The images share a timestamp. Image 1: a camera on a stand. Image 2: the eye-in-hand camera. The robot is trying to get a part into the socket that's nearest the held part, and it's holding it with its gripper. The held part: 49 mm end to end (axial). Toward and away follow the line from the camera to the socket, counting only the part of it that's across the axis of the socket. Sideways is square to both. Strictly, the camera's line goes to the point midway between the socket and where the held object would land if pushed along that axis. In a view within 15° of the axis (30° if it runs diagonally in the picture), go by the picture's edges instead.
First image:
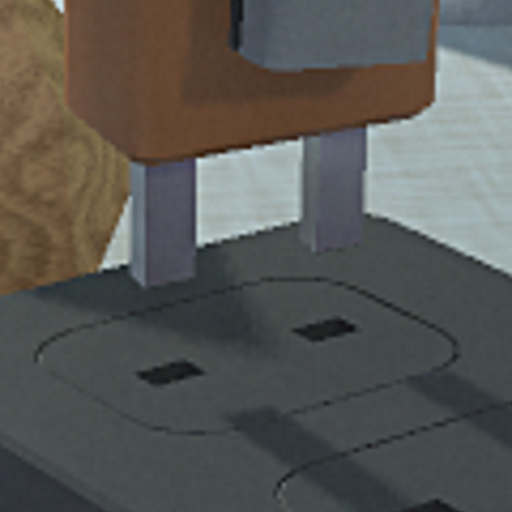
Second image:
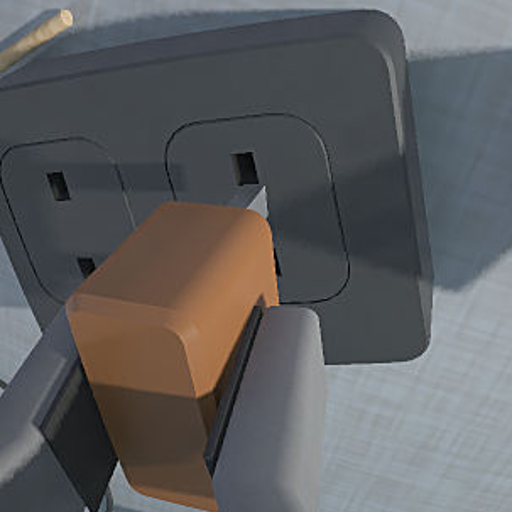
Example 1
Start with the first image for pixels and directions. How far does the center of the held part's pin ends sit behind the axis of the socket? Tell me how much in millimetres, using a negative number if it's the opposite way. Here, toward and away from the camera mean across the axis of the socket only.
4.1
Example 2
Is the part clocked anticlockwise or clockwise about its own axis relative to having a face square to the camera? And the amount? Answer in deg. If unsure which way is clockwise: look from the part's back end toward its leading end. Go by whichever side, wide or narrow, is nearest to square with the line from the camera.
28.4° anticlockwise
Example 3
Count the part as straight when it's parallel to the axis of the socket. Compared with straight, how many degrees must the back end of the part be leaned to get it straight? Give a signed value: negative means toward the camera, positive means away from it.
+4.4°
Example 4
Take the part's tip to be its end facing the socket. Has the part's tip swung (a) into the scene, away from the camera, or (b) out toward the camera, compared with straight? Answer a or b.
a
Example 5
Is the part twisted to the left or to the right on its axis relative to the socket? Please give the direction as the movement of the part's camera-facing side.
left
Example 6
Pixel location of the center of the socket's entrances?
(249, 351)
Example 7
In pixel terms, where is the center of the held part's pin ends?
(247, 261)
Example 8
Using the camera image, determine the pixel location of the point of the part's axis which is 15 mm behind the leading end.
(250, 143)
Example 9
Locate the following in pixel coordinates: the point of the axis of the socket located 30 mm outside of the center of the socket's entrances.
(248, 104)
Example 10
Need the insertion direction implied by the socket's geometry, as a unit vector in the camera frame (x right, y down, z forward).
[-0.03, 0.93, 0.36]
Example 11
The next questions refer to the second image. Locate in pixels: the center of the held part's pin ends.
(262, 249)
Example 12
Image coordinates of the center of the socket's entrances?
(256, 217)
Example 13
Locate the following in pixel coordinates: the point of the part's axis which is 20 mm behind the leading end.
(224, 307)
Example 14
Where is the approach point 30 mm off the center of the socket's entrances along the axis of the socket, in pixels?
(210, 301)
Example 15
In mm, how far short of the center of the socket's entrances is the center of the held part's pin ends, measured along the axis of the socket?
9.5 mm
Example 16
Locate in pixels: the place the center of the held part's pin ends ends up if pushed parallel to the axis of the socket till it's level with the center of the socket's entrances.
(274, 226)
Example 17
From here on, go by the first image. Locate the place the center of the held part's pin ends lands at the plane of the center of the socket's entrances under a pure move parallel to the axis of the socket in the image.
(247, 337)
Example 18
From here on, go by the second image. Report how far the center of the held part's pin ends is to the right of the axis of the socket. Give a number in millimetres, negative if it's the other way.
4.1
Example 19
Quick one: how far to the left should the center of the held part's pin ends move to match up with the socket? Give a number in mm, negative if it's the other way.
4.1
